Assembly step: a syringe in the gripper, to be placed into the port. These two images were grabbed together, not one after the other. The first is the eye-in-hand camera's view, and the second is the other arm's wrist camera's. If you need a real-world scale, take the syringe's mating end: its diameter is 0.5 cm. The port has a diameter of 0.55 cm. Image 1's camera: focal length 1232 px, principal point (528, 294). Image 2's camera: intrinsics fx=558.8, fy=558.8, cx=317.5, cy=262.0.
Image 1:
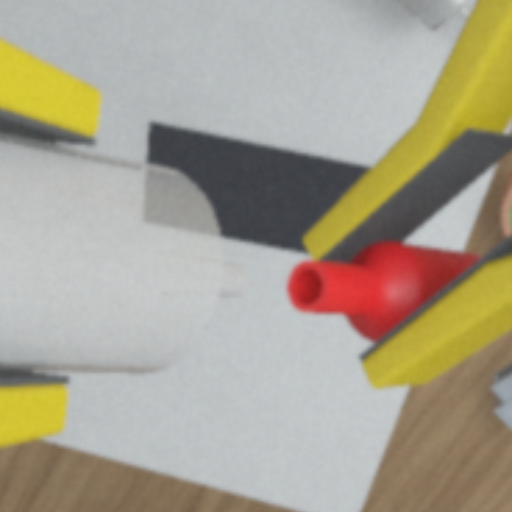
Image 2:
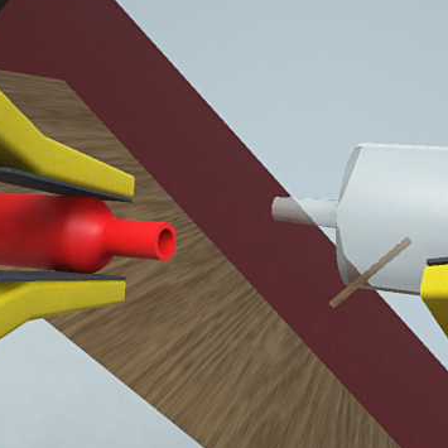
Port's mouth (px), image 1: (307, 286)
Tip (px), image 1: (237, 280)
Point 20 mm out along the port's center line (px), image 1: (214, 279)
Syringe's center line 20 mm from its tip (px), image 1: (111, 265)
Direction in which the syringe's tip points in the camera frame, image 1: [0.50, 0.07, 0.86]
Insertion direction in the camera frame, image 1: [0.49, 0.04, 0.87]
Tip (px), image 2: (276, 208)
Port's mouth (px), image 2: (165, 241)
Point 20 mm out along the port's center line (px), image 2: (251, 248)
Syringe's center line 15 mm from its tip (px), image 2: (358, 215)
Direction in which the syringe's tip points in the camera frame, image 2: [-0.94, -0.11, 0.32]
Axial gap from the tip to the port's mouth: 29.0 mm
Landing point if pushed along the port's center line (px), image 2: (138, 201)
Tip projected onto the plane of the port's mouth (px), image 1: (374, 291)
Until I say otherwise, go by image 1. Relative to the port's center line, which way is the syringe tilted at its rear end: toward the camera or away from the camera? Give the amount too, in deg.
1° away
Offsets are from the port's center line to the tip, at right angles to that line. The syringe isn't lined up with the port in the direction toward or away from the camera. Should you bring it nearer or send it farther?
Farther
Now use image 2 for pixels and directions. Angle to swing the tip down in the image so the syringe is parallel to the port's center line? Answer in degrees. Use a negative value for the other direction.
2
